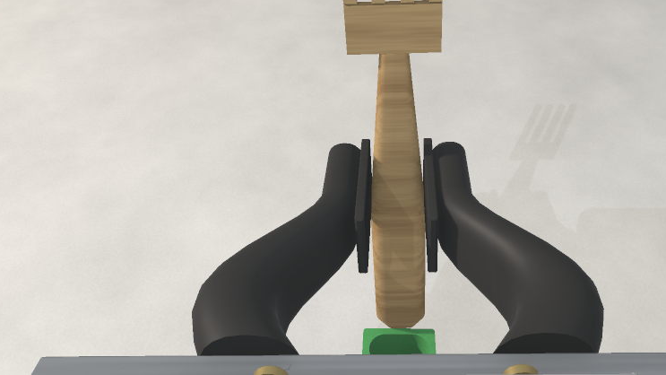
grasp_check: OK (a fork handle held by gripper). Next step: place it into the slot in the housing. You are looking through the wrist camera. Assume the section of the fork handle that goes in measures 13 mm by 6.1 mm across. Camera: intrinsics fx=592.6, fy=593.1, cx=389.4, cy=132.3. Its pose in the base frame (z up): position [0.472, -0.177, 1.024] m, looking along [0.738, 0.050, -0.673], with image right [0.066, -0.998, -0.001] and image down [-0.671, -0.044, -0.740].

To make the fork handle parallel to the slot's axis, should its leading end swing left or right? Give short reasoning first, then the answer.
Leading end at (400, 322)
50 mm back along its center line: (397, 176)
If it were straight, that would be at (403, 186)
The difference has a component of 6.4 px left
At about 4.47 px/mm, that's 6.4 / 4.47 = 1.4 mm
Its back end leans asin(1.4 / 50) = 2° that way, so its leading end points right
Final answer: left
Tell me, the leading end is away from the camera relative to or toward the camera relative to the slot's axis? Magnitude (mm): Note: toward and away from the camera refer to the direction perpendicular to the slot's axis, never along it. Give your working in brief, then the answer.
Leading end at (400, 322), slot at (399, 348)
Gap along the axis ≈ 0.3 mm
Pushed straight in, it lands at (400, 323)
Its miss has a component of 25.5 px away from the camera
Scale that way ≈ 3.28 px/mm
Offset = 25.5 / 3.28 = 7.8 mm
Final answer: away, 7.8 mm
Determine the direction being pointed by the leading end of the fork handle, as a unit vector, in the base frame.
[-0.15, -0.04, -0.99]
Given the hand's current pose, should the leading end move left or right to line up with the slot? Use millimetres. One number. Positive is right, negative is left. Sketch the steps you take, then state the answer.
Leading end at (400, 322), slot at (399, 348)
Gap along the axis ≈ 0.3 mm
Pushed straight in, it lands at (400, 323)
Its miss has a component of 1.3 px right
Scale that way ≈ 3.74 px/mm
Offset = 1.3 / 3.74 = 0.3 mm
Final answer: -0.3
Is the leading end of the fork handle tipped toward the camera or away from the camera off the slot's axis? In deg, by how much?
toward, 4°
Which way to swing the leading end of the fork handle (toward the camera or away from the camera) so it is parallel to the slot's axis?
away
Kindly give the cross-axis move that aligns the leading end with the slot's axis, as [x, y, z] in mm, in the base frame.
[-7.7, 0.1, 0.7]
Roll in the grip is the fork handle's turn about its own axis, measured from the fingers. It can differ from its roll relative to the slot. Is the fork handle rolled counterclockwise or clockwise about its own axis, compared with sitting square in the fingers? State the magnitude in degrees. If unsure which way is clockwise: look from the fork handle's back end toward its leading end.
counterclockwise, 1°
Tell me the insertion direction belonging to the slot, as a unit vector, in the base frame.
[-0.09, 0.00, -1.00]
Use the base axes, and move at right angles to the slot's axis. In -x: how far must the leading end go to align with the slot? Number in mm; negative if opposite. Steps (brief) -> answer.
Move right ≈ -0.4 mm, along [0.04, -1.00, 0.00]
Move away from the camera ≈ -7.8 mm, along [1.00, 0.04, -0.09]
x: -0.4 × 0.04 + -7.8 × 1.0 = -7.8 mm
Final answer: 7.8
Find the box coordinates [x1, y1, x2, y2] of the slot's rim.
[369, 334, 428, 364]
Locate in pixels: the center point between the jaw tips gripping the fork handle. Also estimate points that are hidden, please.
(397, 163)
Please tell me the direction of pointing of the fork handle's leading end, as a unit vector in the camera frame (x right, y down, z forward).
[0.03, 0.84, 0.55]
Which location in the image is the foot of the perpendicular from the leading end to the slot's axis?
(399, 348)
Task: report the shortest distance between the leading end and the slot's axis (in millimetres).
7.8 mm
